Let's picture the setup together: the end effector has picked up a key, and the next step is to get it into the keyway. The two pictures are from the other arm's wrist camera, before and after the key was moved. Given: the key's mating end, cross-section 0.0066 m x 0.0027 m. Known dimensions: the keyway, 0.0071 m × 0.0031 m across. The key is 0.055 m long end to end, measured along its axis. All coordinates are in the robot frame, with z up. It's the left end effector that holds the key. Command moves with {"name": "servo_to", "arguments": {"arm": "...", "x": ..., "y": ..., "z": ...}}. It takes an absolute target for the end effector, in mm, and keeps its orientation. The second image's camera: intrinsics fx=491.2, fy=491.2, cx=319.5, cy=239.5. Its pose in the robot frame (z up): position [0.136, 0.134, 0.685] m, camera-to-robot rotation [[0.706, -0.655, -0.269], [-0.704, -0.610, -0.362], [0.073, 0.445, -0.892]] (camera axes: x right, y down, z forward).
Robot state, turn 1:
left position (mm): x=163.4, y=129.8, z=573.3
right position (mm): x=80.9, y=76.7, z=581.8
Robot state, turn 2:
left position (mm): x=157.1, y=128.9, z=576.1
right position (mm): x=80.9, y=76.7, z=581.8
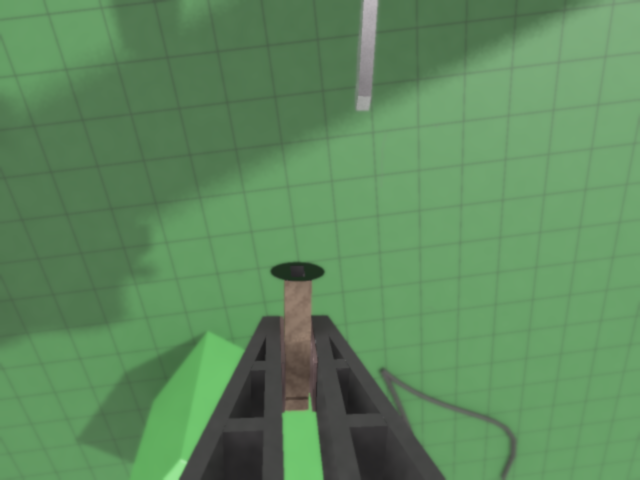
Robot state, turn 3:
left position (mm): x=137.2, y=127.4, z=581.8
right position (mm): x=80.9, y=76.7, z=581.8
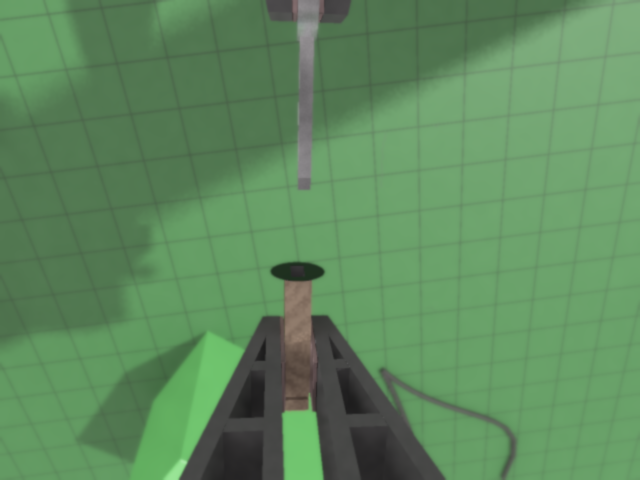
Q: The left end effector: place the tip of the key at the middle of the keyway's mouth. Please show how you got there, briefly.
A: Now at x=137.2, y=127.4, z=581.8
Move by x=-15.5, y=-13.0, z=0.0
x: 137.2 - 15.5 = 121.7
y: 127.4 - 13.0 = 114.4
z: 581.8 + 0.0 = 581.8
Answer: {"name": "servo_to", "arguments": {"arm": "left", "x": 121.7, "y": 114.4, "z": 581.8}}

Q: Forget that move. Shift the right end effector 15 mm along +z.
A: {"name": "servo_to", "arguments": {"arm": "right", "x": 80.9, "y": 76.7, "z": 596.8}}
